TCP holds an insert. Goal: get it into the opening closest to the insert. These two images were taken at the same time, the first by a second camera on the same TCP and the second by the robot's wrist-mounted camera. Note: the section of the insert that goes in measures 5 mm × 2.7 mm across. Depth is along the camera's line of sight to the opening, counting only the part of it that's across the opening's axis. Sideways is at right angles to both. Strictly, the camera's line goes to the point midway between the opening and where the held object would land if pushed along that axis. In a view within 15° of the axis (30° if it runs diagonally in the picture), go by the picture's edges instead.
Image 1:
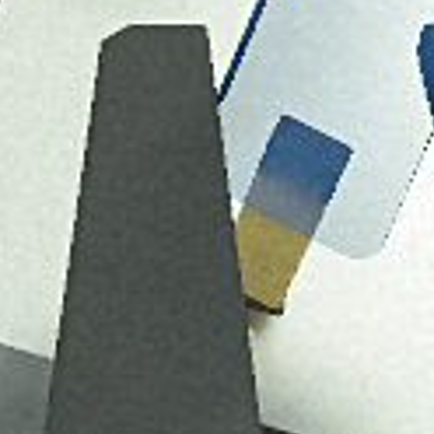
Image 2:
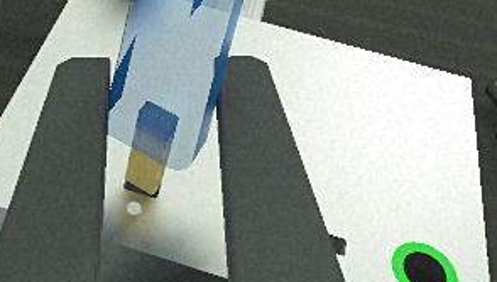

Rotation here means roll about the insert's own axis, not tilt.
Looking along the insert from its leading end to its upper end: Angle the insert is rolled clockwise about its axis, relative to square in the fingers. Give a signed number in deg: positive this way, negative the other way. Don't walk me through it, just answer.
-28.9

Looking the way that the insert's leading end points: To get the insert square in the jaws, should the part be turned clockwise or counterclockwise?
counterclockwise

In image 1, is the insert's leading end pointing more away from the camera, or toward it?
away

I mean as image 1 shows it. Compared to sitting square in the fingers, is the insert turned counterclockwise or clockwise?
clockwise

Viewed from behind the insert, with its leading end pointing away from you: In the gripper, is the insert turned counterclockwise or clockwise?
clockwise
